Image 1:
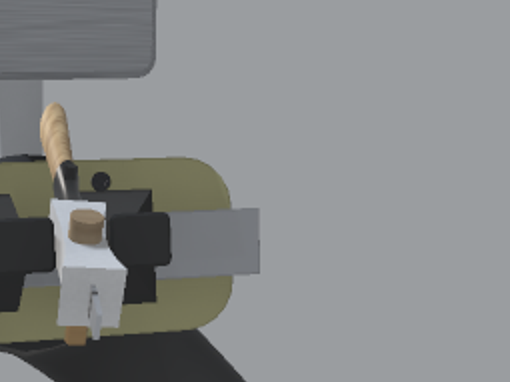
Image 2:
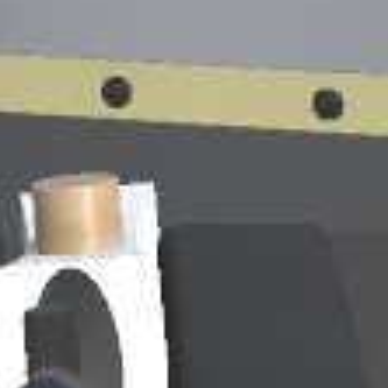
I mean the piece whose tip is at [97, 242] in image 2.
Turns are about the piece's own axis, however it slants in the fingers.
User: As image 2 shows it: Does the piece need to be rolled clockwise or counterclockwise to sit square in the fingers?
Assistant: Clockwise
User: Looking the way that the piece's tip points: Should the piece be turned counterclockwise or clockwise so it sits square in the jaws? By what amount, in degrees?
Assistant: Clockwise, 5.3 deg
